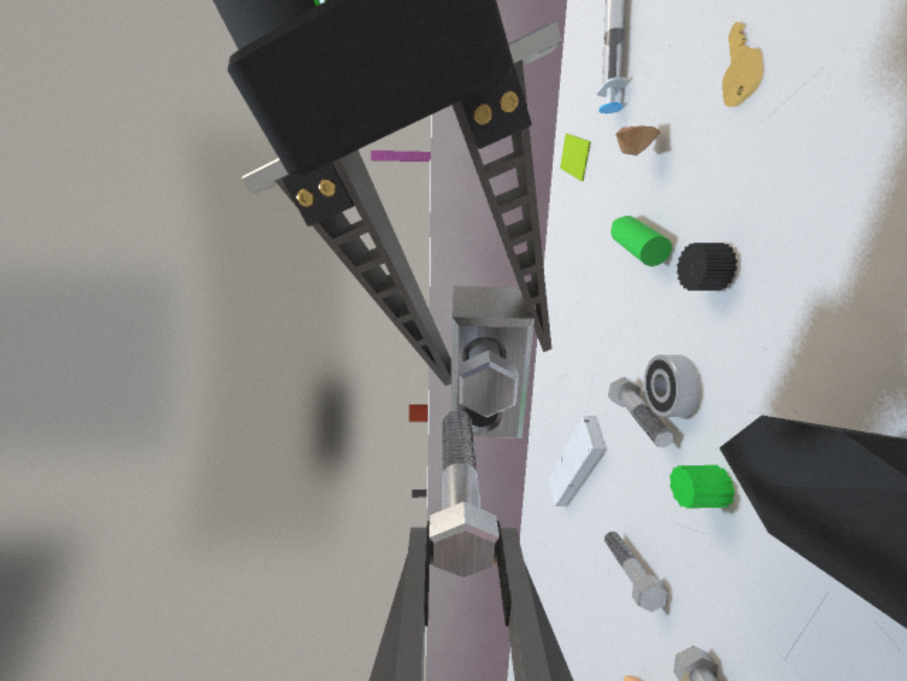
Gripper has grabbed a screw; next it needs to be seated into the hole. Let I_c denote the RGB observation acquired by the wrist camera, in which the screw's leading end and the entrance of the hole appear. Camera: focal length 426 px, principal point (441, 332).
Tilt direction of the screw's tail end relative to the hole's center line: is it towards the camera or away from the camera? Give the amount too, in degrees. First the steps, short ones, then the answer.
If it were straight, the screw would be seen about 38° from end-on
It's seen about 38° from end-on
Its tail end leans 38 - 38 = 0°
Answer: 0 deg
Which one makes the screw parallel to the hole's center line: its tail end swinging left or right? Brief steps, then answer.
Leading end at (456, 421)
50 mm back along its center line: (462, 529)
If it were straight, that would be at (455, 529)
The difference has a component of 6.8 px right
At about 3.47 px/mm, that's 6.8 / 3.47 = 2.0 mm
Its tail end leans asin(2.0 / 50) = 2° that way, so its leading end points left
Answer: Left
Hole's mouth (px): (481, 416)
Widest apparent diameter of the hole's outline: 33 px
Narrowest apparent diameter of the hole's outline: 27 px
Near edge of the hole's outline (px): (481, 402)
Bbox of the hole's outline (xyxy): [465, 402, 498, 429]
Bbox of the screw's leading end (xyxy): [442, 409, 471, 432]
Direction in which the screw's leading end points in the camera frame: [0.00, -0.43, 0.90]
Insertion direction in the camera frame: [0.04, -0.43, 0.90]
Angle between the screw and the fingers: 0 deg
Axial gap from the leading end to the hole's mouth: 2.4 mm
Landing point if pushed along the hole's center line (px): (456, 417)
